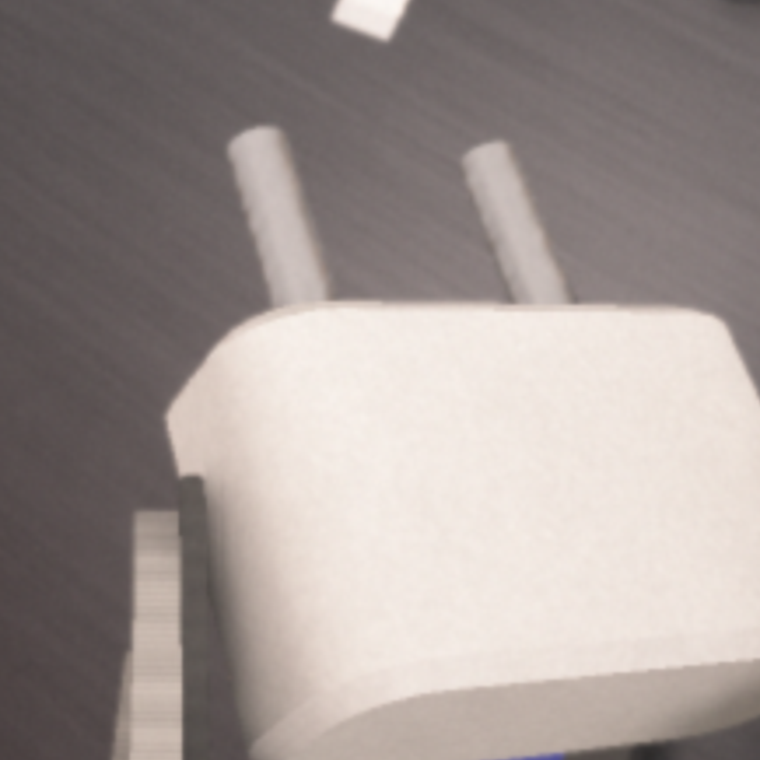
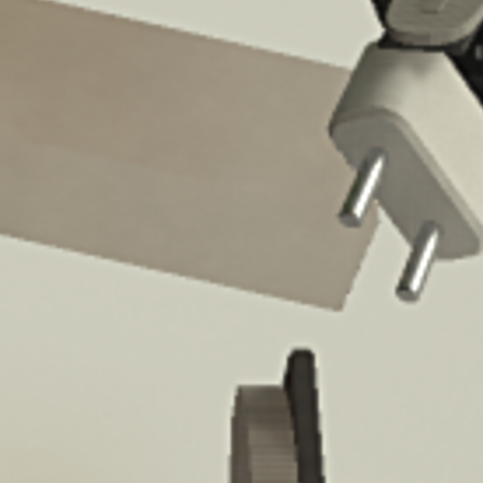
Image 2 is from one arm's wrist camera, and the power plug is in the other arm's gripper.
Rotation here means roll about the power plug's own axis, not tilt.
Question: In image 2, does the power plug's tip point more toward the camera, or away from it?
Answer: Toward

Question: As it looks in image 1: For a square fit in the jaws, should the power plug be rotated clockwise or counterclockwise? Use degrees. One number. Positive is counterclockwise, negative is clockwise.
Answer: 22

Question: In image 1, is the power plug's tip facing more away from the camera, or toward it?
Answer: Away
